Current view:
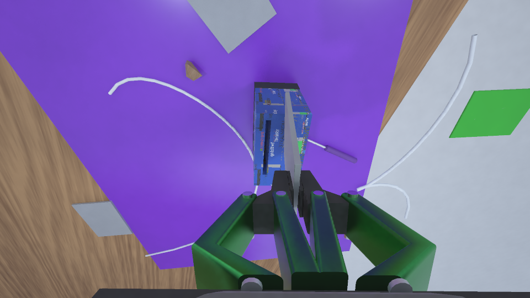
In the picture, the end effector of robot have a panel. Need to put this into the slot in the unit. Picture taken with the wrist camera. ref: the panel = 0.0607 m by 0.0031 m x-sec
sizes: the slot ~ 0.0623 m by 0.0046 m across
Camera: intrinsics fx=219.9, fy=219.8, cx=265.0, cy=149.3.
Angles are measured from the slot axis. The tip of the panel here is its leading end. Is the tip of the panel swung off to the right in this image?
Yes.
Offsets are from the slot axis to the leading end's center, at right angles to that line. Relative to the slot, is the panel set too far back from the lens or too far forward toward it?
Too far forward toward the lens, 24.3 mm.
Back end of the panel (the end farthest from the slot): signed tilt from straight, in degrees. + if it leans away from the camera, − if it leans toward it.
1.6°
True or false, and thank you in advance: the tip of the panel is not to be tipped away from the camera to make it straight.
False
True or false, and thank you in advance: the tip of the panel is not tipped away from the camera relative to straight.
True
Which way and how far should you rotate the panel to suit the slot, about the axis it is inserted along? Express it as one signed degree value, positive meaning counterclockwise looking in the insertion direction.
-5.1°
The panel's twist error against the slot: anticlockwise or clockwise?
The twist error is anticlockwise.
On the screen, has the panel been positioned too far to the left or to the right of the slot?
It has been positioned too far to the right.
